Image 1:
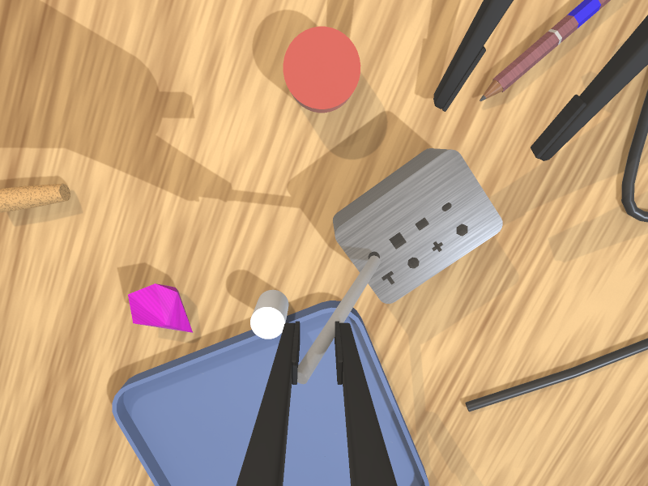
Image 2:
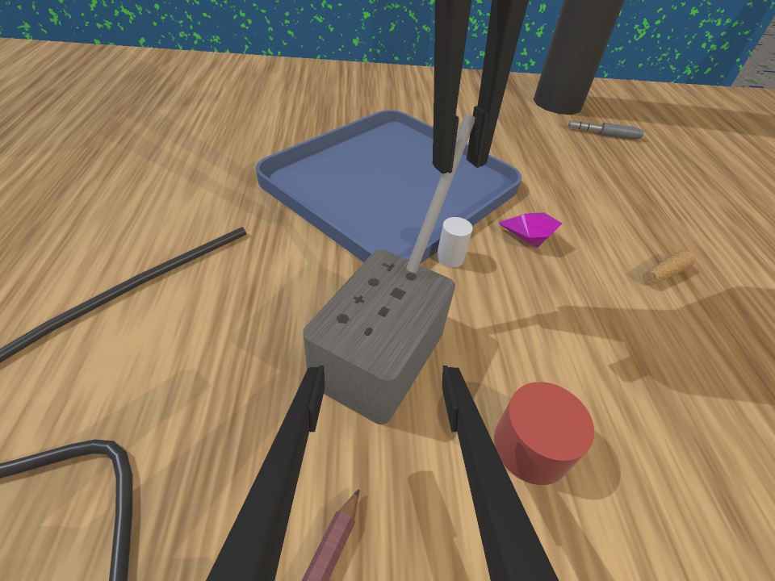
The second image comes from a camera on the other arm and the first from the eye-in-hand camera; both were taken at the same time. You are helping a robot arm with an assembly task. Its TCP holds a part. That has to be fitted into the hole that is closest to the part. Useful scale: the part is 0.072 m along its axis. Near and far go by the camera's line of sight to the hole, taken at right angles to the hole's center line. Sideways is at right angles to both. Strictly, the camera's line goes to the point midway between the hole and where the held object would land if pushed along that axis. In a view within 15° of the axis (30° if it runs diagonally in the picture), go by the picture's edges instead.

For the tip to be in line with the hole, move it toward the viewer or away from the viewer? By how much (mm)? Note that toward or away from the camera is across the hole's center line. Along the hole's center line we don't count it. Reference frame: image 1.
1 mm toward
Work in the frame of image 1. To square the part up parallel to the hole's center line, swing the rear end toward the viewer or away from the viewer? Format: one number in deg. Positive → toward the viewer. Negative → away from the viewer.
5
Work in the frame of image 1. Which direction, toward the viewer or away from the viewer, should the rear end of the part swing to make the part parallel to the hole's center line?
Toward
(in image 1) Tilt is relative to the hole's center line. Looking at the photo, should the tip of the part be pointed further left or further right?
It should be pointed further left.
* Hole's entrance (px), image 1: x=374, y=257
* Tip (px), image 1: x=375, y=260
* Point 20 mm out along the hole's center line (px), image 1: x=379, y=270
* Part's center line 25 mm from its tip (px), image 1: x=354, y=292
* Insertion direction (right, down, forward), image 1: [-0.01, -0.23, 0.97]
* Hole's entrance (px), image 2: x=411, y=276
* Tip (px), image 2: x=411, y=270
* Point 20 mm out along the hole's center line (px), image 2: x=416, y=244
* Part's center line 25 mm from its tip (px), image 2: x=430, y=220
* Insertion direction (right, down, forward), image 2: [-0.08, 0.69, 0.72]
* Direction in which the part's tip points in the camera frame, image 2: [-0.33, 0.90, 0.29]
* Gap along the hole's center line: 4 mm
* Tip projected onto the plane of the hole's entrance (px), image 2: x=410, y=275
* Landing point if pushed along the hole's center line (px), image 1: x=374, y=258
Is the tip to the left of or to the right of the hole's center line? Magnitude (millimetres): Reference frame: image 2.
0 mm
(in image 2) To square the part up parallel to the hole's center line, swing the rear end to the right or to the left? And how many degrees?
12° left
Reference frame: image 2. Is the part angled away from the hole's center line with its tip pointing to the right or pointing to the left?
Left
